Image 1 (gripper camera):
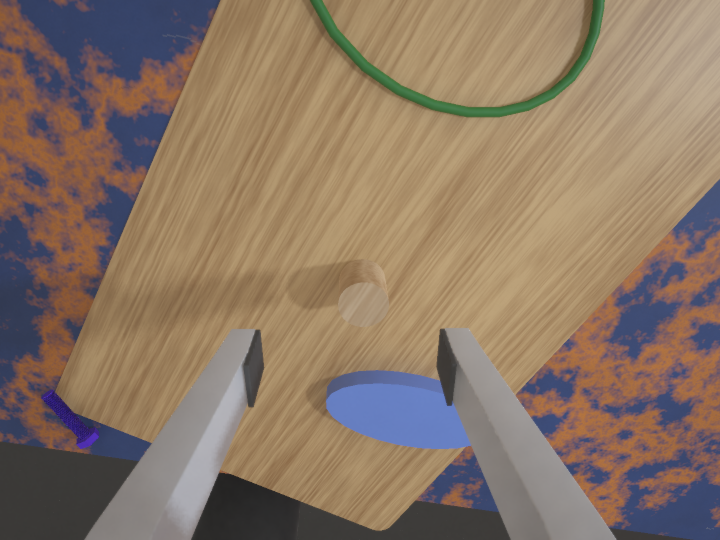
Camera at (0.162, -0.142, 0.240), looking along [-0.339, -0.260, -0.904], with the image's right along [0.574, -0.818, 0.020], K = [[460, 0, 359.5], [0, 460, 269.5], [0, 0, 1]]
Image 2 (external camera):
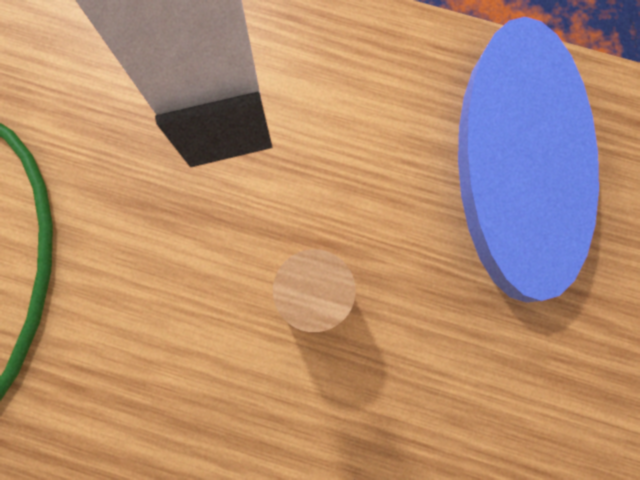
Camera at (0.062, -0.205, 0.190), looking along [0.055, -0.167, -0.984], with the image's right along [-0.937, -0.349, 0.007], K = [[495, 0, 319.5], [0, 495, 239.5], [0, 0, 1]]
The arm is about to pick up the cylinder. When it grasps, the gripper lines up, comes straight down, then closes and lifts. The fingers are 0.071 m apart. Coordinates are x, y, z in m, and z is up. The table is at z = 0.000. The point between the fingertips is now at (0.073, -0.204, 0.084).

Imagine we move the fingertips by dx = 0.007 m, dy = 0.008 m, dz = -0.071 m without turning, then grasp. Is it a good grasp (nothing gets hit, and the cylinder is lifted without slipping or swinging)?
No

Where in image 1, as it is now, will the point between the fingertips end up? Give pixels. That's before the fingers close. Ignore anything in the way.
(344, 255)

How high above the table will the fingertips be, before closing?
0.014 m

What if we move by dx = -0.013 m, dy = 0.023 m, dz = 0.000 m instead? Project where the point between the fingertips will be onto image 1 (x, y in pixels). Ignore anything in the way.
(286, 343)

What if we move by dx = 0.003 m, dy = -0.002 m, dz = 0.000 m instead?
(358, 345)

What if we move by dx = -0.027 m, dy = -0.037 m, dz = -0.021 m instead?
(381, 396)

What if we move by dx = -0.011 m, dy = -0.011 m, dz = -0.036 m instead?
(356, 330)
